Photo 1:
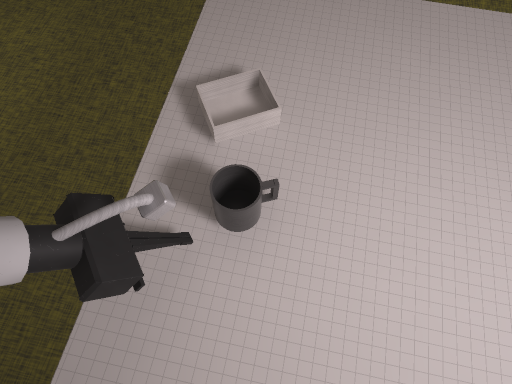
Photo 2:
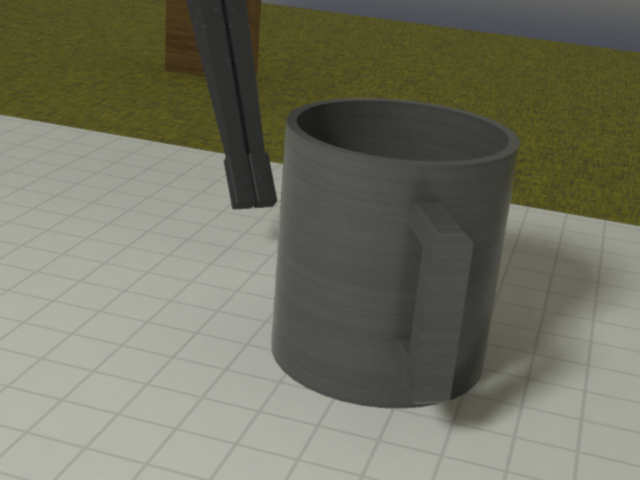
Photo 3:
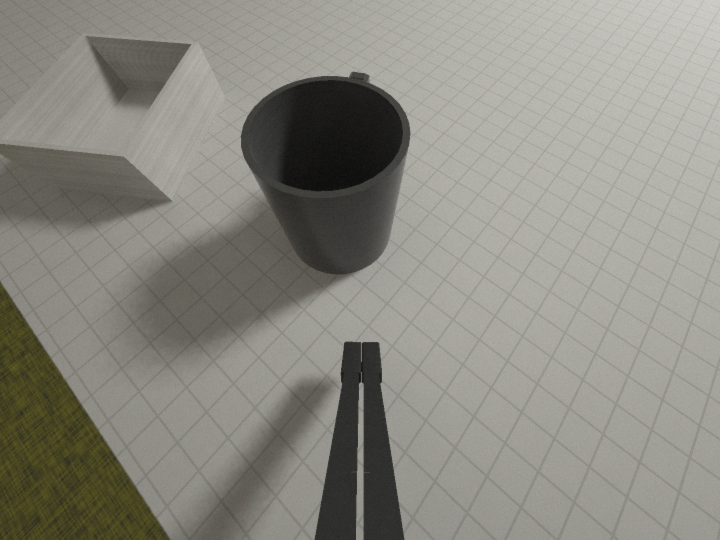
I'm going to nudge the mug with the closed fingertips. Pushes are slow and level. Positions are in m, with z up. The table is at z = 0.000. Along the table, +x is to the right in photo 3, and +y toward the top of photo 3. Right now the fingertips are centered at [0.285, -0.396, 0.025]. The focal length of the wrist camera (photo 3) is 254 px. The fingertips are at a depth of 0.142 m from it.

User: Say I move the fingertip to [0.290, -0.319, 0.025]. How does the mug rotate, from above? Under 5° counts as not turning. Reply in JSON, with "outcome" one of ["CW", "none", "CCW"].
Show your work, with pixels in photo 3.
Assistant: The push goes from [361, 347] to [368, 228].
In photo 3, it goes mostly up.
The center of mass is at [338, 190]. Projected to the push's height, it's at [339, 201].
The push's line passes right of the center of mass.
Pushing up, right of the center of mass, turns it counterclockwise.
Answer: {"outcome": "CCW"}
